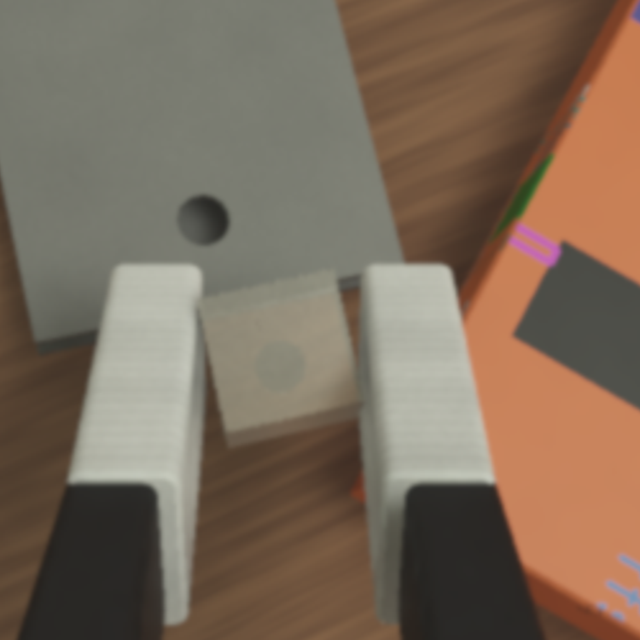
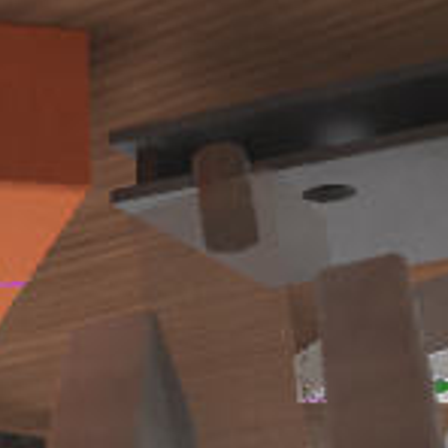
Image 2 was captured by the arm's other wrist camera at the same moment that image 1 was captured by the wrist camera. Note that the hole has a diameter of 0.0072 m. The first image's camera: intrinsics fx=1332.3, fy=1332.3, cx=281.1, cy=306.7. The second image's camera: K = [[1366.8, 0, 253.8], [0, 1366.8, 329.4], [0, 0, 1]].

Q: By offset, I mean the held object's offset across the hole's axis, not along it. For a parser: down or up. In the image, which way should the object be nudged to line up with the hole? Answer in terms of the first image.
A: up
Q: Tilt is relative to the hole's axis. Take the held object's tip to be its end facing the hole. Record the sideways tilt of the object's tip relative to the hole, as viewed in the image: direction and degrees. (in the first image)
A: Right, 7°
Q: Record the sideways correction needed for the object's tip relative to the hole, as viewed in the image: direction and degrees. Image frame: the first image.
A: Left, 7°
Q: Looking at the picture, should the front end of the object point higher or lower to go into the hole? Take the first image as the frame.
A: lower
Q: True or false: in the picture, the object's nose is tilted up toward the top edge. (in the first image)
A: True
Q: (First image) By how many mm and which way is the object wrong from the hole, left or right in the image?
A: 10.4 mm right
